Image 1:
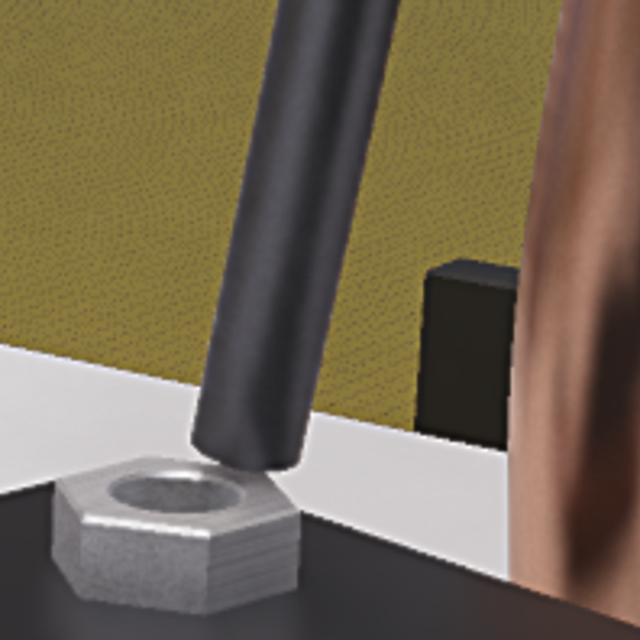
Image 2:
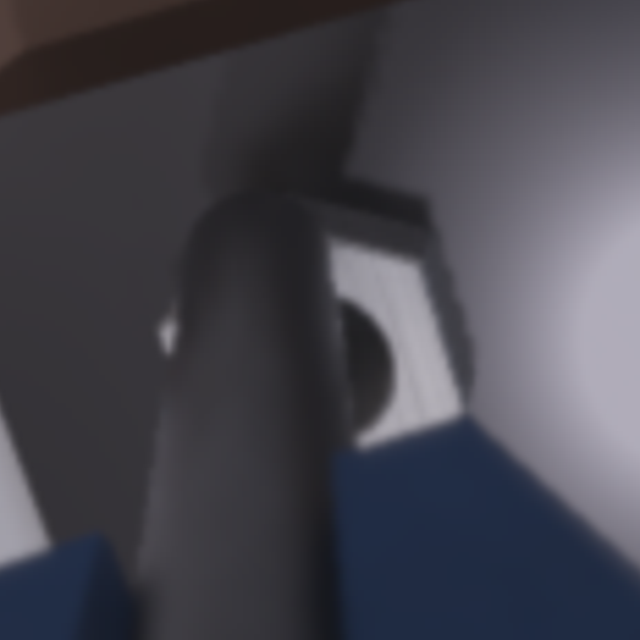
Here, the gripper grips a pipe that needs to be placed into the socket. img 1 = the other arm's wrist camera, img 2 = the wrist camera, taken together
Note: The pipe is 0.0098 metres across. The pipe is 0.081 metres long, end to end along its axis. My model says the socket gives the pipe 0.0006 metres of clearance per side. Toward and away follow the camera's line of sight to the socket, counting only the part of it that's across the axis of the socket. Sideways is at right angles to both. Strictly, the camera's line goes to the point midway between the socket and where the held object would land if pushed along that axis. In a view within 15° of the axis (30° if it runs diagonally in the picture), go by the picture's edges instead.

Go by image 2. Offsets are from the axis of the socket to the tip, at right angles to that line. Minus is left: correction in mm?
6.4 mm
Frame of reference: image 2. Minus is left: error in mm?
-6.4 mm
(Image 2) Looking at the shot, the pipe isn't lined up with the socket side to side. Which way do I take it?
Right
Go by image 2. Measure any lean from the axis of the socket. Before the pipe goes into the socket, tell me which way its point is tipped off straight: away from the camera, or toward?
Away
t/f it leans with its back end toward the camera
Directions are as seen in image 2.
true
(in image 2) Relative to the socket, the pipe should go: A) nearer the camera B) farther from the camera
B
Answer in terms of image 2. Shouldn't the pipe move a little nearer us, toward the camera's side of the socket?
No
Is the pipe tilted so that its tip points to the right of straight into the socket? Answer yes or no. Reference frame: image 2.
no
